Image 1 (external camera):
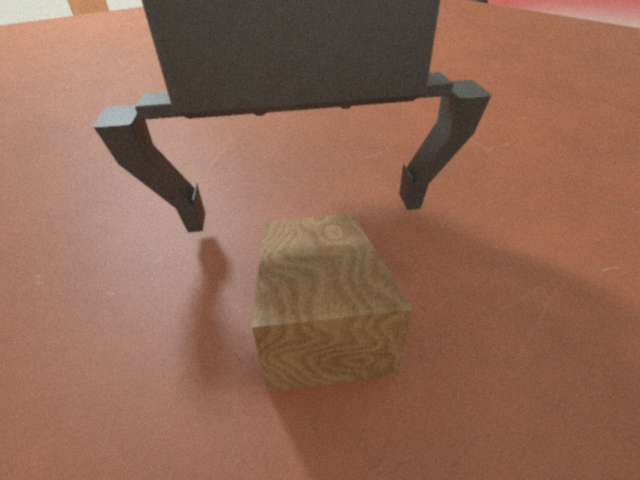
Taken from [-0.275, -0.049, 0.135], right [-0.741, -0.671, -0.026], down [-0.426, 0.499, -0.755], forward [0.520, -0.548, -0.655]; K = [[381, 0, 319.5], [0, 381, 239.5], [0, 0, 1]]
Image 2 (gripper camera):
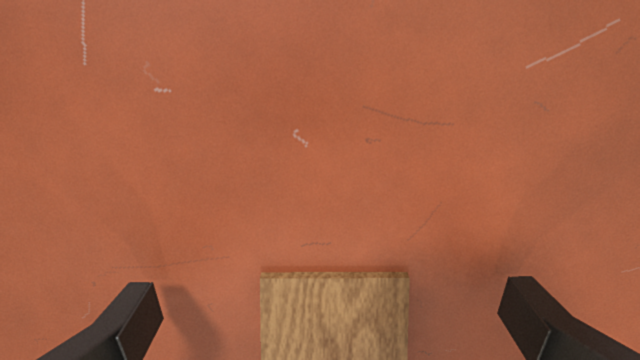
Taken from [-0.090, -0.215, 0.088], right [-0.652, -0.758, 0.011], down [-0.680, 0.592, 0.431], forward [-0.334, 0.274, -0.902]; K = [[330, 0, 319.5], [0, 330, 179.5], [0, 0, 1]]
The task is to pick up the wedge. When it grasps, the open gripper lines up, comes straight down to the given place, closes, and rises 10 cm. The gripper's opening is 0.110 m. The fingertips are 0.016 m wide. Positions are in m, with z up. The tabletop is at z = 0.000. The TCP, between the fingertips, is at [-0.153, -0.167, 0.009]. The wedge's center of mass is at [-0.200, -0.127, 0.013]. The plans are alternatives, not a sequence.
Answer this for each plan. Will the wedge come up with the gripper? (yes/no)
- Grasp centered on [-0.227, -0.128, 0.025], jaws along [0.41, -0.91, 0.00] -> no
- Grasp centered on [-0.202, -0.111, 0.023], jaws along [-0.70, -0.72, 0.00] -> yes
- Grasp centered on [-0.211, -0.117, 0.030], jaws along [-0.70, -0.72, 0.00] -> yes
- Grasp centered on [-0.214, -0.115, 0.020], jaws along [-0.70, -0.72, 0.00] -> yes
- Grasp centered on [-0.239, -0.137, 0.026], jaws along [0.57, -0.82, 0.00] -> no
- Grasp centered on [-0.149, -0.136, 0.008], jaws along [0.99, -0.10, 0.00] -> no
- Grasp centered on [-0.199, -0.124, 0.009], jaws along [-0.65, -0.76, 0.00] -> yes
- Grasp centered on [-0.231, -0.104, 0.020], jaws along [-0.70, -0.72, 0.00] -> yes
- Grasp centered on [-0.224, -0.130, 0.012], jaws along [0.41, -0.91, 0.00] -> no
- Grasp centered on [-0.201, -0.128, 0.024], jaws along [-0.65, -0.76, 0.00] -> yes
